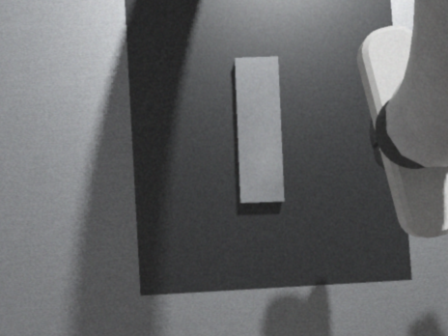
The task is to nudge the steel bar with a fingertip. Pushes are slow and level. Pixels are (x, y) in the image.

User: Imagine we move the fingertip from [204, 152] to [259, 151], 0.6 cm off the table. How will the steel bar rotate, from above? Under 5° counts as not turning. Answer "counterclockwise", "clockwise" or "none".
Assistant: counterclockwise
